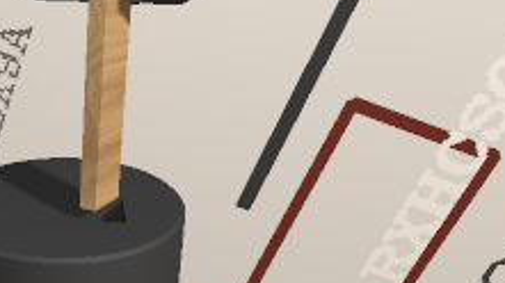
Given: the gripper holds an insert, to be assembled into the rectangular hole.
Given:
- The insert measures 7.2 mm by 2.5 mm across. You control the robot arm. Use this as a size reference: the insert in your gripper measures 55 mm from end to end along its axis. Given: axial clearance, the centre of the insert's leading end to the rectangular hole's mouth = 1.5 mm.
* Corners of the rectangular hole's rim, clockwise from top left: (99, 199), (122, 199), (126, 222), (101, 222)
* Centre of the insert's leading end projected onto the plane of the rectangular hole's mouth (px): (98, 214)
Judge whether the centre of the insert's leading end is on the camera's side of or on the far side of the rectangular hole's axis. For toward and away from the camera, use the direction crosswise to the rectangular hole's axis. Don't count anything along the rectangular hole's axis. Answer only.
Camera's side
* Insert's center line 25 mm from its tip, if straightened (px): (104, 28)
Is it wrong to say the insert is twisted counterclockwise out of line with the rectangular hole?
Yes
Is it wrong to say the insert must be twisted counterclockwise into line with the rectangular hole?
No
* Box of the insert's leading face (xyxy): [83, 197, 113, 212]
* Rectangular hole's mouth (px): (112, 210)
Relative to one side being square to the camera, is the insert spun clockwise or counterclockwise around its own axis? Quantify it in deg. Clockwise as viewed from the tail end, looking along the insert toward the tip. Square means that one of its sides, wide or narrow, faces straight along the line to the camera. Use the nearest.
Clockwise, 27°
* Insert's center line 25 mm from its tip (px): (109, 25)
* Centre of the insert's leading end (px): (99, 205)
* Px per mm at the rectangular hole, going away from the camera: 2.9
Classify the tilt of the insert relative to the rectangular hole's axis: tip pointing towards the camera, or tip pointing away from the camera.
Towards
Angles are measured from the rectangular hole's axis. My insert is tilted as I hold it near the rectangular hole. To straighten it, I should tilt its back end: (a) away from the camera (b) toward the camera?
b
